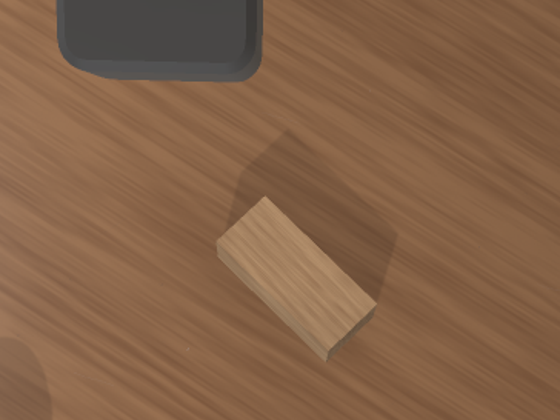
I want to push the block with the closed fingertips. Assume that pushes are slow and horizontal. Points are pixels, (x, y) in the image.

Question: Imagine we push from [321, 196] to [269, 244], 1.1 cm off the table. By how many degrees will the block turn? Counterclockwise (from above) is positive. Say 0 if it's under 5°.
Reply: 33
